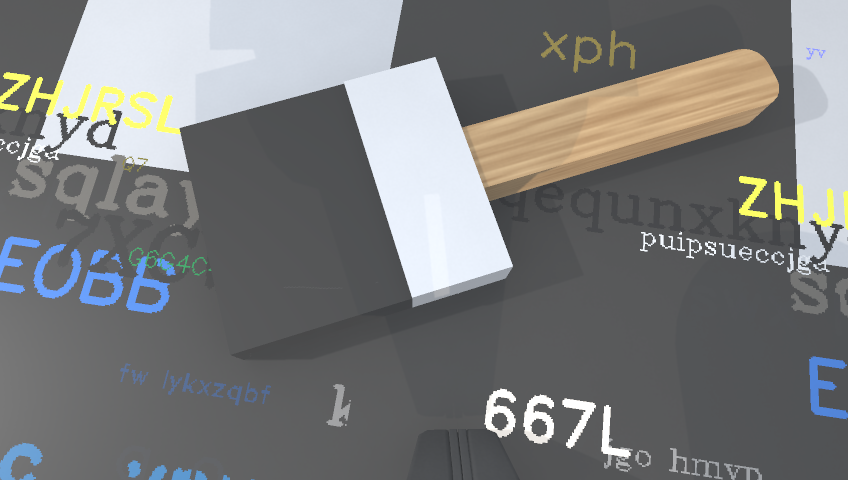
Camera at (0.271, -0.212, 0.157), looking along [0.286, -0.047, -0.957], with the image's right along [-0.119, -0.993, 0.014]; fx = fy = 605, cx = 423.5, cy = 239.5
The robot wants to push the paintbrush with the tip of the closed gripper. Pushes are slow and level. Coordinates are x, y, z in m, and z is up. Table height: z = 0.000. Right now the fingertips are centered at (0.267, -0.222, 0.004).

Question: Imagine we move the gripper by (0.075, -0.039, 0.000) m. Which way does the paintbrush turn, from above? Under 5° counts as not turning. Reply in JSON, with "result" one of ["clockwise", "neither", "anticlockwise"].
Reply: {"result": "anticlockwise"}

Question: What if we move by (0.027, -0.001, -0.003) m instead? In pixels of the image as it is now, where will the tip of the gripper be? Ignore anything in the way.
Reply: (446, 323)
